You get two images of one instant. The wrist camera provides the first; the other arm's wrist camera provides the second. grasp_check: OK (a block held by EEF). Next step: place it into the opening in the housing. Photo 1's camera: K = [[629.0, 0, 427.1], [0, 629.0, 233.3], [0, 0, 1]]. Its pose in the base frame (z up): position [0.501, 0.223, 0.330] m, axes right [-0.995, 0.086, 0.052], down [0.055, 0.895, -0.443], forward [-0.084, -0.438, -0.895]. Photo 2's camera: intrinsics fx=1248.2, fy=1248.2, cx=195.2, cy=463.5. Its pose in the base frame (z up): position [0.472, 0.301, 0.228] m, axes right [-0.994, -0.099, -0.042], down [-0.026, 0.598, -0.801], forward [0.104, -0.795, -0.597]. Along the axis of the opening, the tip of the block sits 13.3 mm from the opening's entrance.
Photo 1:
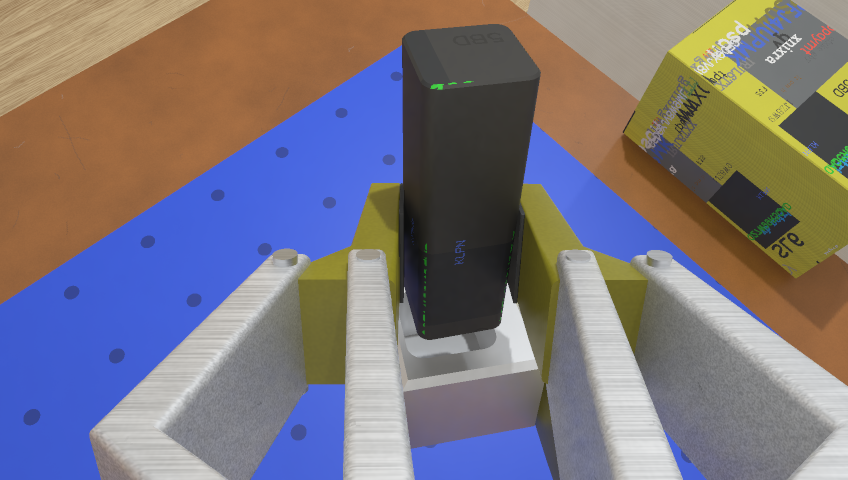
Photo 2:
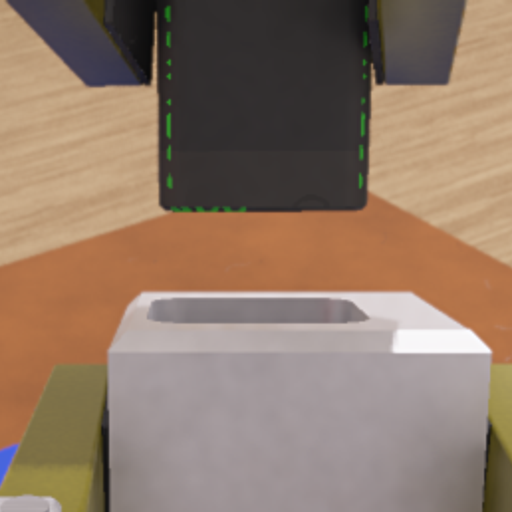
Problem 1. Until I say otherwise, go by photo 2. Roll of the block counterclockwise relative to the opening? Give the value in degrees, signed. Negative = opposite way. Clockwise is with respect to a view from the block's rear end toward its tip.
1

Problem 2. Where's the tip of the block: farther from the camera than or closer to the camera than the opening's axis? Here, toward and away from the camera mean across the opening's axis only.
closer

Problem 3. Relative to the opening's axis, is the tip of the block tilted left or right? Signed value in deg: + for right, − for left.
0

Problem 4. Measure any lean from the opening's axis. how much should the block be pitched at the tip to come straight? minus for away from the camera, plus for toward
+3°

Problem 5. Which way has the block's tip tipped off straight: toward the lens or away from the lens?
Away from the lens, by 3°.

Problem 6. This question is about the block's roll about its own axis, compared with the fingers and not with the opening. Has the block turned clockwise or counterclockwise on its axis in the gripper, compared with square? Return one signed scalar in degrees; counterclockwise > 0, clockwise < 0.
12

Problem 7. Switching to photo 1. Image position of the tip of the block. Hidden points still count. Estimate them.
(451, 302)

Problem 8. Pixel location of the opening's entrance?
(445, 318)

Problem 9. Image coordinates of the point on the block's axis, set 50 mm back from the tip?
(461, 157)

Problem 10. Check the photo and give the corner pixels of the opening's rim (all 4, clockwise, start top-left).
(394, 293), (476, 281), (500, 346), (409, 360)

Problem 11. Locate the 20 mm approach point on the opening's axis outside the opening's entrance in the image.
(447, 270)

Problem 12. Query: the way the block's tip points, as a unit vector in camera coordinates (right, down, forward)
[-0.02, 0.73, 0.69]

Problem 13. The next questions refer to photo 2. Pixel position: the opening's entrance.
(254, 309)

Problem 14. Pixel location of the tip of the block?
(257, 203)

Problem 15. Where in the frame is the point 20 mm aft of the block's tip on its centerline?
(259, 24)

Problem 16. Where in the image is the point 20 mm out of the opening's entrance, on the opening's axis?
(256, 145)

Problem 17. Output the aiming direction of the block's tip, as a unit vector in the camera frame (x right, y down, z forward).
[0.00, 0.96, 0.28]

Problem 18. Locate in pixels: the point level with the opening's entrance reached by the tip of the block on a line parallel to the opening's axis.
(256, 315)

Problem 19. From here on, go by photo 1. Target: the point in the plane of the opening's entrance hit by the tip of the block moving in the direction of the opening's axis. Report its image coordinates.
(449, 333)
